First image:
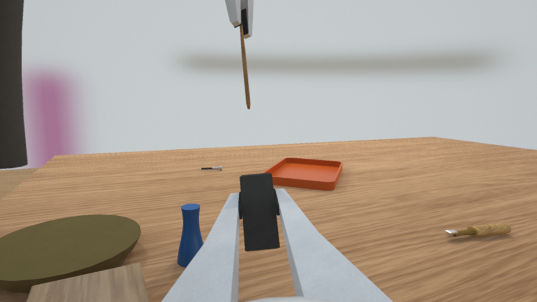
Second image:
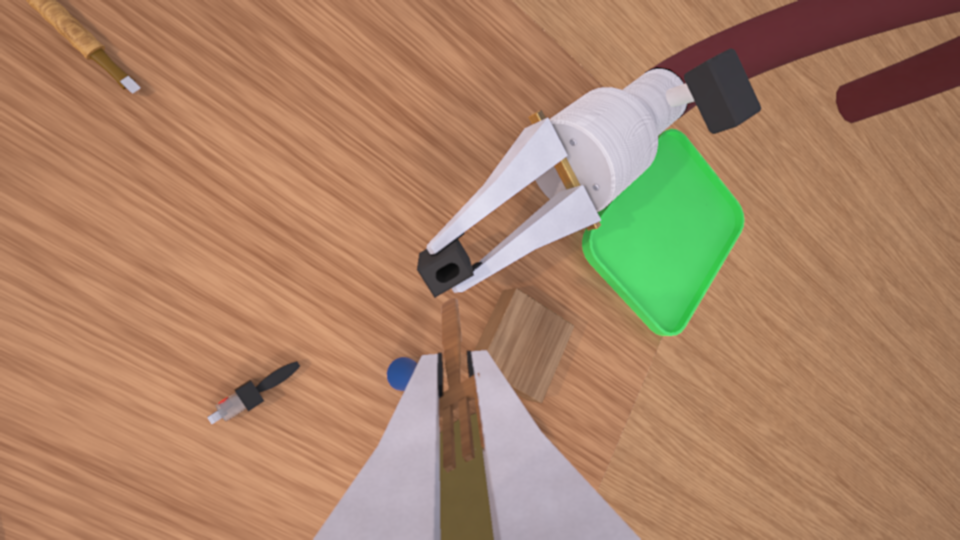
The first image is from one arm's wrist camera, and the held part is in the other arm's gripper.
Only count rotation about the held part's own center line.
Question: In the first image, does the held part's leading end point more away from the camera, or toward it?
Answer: Toward
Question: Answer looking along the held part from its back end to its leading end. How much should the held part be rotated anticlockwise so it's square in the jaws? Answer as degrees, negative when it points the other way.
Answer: -26.8
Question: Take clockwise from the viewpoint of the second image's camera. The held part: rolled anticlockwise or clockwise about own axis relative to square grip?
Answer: Anticlockwise
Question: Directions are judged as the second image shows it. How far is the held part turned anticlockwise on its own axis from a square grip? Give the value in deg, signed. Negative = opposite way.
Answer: 26.8
